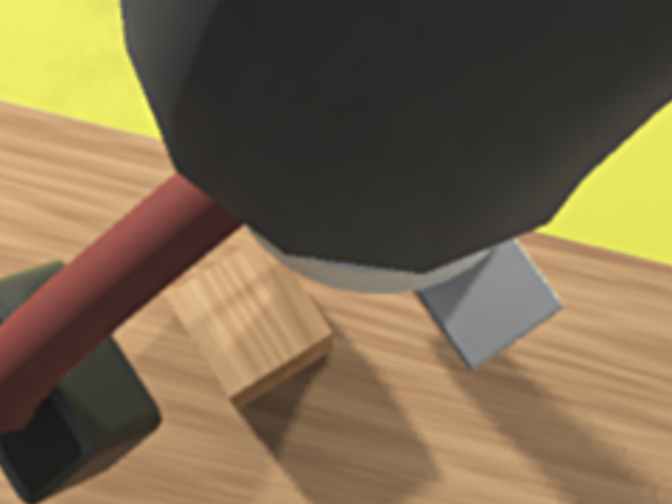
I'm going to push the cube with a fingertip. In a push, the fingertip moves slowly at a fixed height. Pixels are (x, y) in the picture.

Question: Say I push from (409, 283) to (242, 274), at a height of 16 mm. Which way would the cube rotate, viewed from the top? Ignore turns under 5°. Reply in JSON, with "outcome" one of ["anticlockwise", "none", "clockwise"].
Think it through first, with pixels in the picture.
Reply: In the picture, it goes mostly left.
The center of mass is at (251, 323).
The push's line passes above the center of mass.
Pushing left, above the center of mass, turns it counterclockwise.
Answer: {"outcome": "anticlockwise"}
